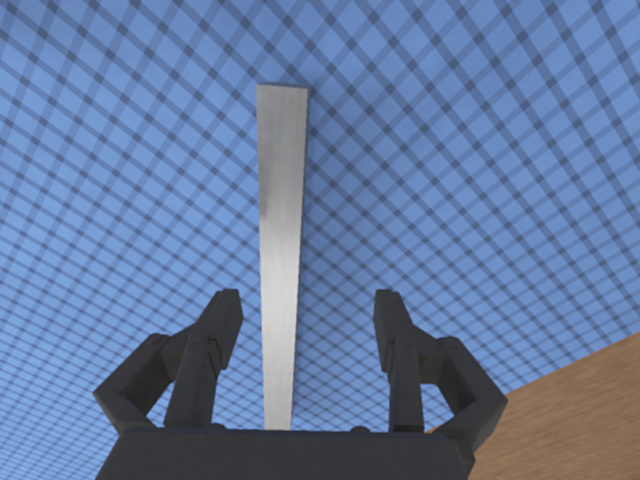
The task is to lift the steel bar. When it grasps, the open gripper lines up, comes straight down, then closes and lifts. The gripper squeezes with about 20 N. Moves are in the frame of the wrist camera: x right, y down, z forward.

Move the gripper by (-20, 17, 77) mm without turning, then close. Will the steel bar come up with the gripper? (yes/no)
yes

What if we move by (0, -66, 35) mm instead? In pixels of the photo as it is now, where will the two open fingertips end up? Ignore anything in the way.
(257, 172) and (362, 171)

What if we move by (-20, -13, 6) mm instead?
(201, 272) and (327, 273)

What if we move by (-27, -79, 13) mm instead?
(192, 134) and (312, 132)

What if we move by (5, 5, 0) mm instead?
(254, 315) and (386, 317)
